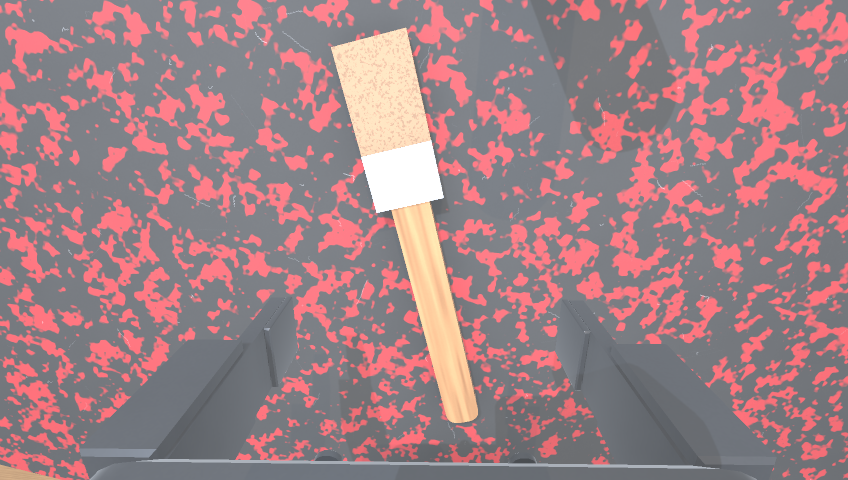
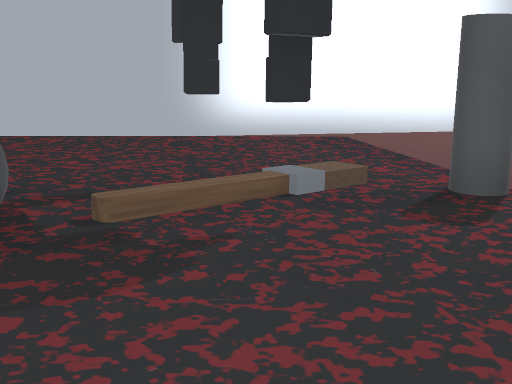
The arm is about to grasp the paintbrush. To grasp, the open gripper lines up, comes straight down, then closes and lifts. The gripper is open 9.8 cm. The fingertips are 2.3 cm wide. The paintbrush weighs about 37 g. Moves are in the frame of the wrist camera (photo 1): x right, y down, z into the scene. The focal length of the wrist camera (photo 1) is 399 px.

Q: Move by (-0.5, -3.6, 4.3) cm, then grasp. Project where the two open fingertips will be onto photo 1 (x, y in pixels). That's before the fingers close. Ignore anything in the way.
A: (314, 229) and (518, 231)

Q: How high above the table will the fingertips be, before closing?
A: 0.7 cm

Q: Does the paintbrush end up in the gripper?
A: Yes

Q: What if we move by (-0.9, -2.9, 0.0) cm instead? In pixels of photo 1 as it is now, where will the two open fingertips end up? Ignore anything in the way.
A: (272, 245) and (534, 247)
